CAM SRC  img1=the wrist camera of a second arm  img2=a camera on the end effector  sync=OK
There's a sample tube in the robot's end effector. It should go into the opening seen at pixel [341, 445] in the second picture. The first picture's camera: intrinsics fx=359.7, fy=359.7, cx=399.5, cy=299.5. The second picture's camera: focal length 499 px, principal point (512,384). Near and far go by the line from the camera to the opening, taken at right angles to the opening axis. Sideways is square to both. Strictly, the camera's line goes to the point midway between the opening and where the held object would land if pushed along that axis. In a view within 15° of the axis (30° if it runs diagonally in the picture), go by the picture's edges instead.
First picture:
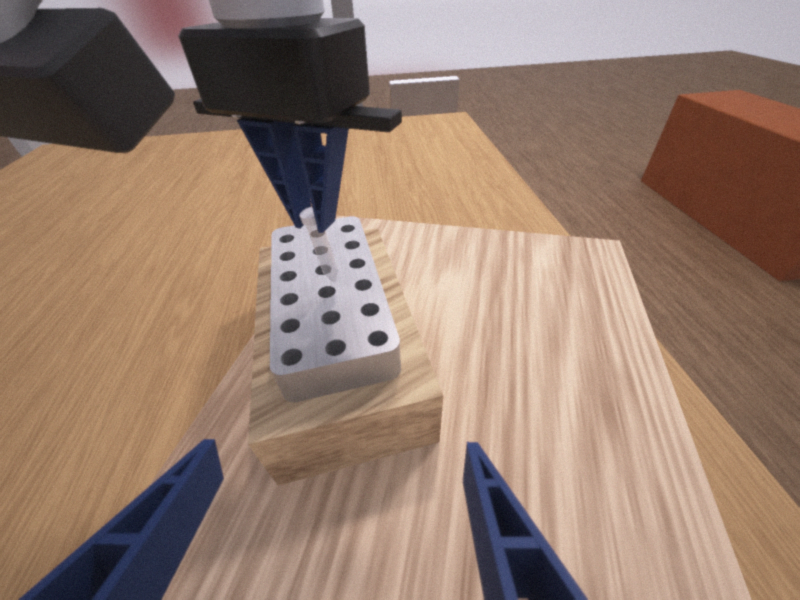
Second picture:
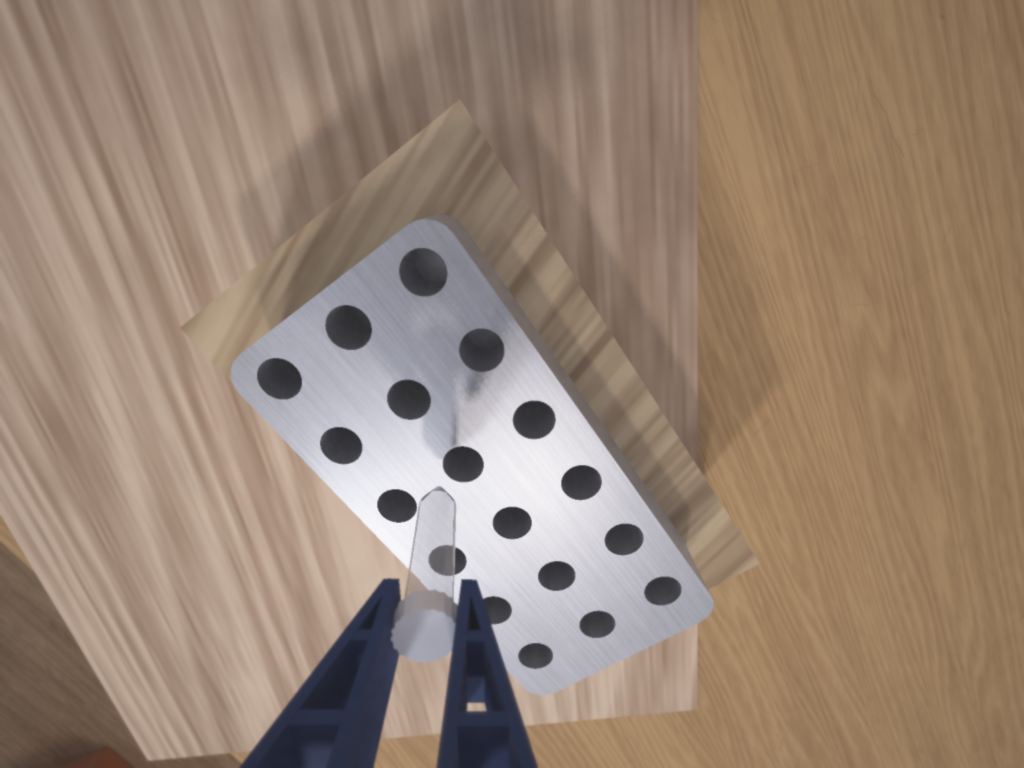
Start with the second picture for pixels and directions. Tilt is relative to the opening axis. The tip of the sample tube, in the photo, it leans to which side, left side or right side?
left
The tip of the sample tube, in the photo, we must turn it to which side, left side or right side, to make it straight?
right
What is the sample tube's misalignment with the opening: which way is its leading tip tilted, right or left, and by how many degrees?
Left, 3.5 degrees
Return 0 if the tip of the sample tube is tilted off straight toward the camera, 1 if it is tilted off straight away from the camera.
1
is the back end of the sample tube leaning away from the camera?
no
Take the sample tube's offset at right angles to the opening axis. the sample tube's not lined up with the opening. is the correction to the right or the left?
to the left
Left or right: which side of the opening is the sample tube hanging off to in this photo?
right
